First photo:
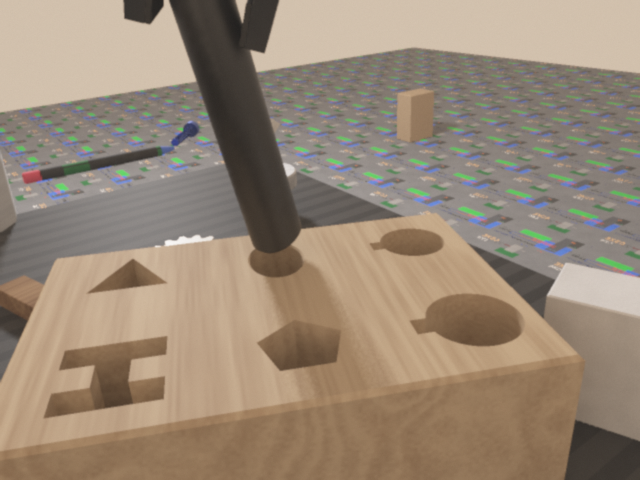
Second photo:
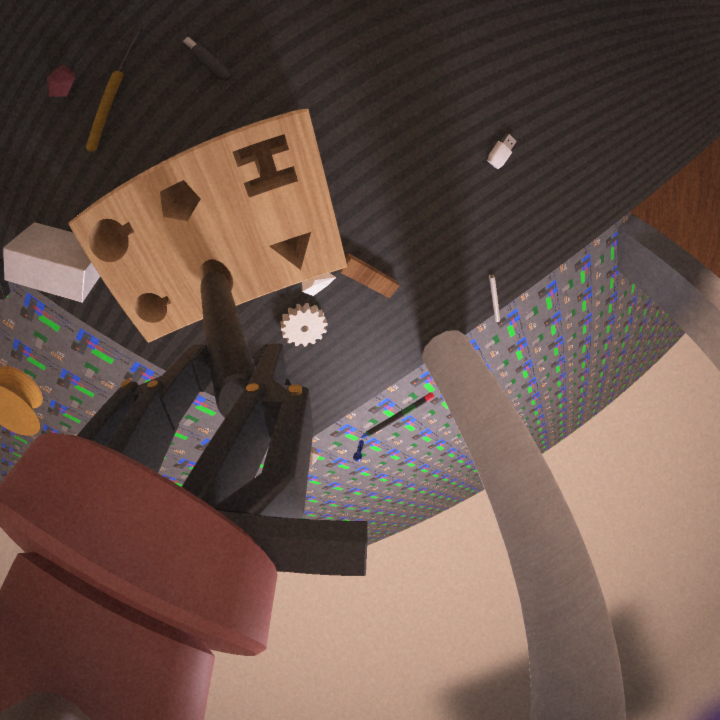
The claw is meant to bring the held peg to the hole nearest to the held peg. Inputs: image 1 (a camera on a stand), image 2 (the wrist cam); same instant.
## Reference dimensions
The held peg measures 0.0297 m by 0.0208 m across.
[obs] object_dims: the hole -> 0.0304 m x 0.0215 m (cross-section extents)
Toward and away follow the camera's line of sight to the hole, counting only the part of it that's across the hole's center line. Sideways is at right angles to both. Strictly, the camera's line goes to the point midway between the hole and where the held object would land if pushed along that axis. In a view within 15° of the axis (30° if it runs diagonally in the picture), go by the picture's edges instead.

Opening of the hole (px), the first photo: (276, 258)
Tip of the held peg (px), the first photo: (277, 235)
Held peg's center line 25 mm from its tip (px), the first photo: (260, 180)
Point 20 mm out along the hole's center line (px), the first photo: (272, 213)
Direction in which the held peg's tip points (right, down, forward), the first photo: [0.23, 0.85, 0.48]
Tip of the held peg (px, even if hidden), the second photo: (215, 290)
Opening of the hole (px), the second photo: (216, 278)
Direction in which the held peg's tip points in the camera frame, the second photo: [-0.45, -0.59, 0.67]
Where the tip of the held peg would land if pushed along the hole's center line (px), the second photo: (216, 283)
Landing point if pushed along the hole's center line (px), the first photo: (278, 254)
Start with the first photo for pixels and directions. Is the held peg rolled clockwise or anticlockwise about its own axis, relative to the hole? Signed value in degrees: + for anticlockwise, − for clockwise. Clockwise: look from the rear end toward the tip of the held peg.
-13
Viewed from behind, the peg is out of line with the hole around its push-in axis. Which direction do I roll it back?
Counterclockwise
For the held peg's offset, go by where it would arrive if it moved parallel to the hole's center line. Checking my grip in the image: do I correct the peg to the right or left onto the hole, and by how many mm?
Left, 1 mm
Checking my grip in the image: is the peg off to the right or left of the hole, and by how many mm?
Right, 1 mm
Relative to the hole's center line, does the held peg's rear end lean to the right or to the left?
Left
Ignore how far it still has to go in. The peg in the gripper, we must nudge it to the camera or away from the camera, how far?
To the camera, 4 mm.
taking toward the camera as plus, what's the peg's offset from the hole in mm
-4 mm
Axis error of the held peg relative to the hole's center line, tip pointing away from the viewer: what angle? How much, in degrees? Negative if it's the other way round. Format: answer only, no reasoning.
3
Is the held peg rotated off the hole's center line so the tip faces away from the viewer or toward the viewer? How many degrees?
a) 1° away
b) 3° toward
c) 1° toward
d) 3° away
d
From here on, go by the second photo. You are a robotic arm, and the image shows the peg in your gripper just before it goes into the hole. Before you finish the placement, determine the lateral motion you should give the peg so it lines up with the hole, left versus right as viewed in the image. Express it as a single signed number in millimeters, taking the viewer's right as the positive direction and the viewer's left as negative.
-1 mm
